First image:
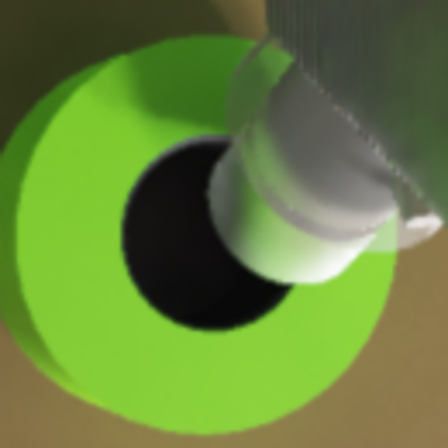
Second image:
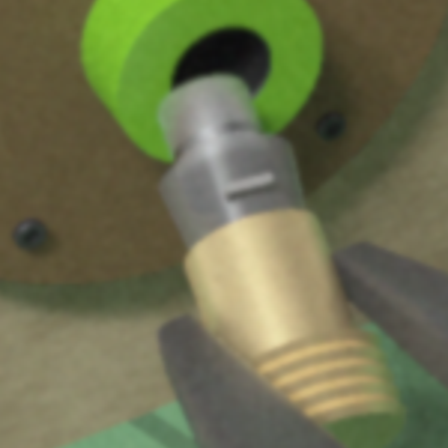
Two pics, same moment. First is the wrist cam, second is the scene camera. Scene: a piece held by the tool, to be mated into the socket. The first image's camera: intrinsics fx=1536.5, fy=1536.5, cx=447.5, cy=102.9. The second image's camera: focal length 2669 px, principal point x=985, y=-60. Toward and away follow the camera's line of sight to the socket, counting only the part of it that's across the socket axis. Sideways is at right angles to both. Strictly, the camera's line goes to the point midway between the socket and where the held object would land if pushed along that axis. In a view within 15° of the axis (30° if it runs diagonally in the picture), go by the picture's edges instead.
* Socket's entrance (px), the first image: x=217, y=232
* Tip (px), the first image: x=283, y=213
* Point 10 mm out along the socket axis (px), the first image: x=271, y=234
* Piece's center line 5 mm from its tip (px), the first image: x=313, y=176
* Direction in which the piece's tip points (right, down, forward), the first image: [-0.46, 0.52, 0.71]
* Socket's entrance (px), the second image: x=221, y=72
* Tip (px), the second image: x=201, y=98
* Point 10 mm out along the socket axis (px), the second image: x=256, y=113
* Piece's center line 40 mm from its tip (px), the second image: x=303, y=390
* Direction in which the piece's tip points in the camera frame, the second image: [-0.41, -0.83, 0.39]
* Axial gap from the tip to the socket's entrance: 2.6 mm
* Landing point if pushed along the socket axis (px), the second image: x=193, y=88
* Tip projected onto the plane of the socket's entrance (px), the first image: x=269, y=213
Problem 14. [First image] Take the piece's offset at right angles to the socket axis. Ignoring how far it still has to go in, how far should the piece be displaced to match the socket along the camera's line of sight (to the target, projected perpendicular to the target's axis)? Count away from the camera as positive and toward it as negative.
-3.7 mm
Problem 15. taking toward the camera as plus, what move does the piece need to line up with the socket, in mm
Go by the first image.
+3.7 mm
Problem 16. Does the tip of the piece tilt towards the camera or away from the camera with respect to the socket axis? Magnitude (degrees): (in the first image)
Towards, 4°
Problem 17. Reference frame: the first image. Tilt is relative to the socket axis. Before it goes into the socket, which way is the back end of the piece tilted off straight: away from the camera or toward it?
The back end is tilted 4° away from the camera.
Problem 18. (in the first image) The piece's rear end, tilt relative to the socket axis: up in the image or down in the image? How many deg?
Up, 28°
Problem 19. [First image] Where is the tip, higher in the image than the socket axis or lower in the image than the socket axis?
Higher
